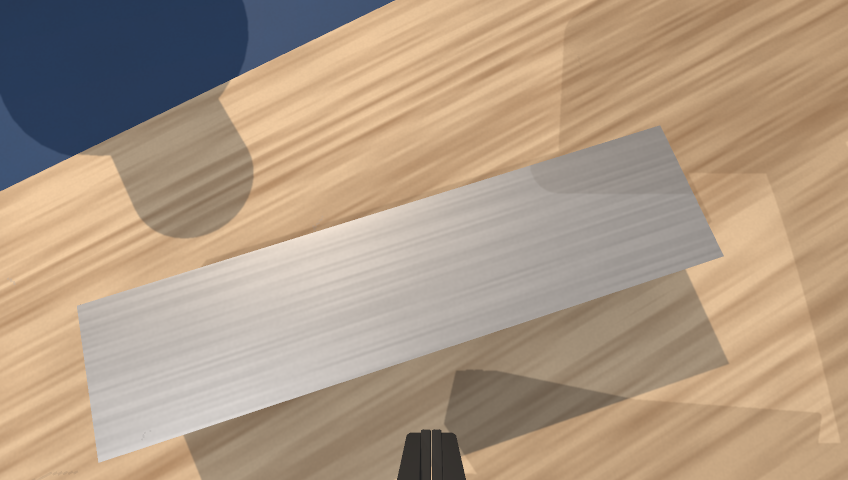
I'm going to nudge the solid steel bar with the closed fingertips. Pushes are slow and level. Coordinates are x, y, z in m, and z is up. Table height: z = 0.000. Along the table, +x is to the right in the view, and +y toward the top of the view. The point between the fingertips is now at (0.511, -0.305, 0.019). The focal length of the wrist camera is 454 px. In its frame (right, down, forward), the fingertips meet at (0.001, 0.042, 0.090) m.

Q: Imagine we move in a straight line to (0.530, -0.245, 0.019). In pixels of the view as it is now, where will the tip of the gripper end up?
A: (516, 163)

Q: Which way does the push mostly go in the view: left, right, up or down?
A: up

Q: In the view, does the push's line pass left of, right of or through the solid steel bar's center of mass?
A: Right of it

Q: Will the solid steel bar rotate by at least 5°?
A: Yes.
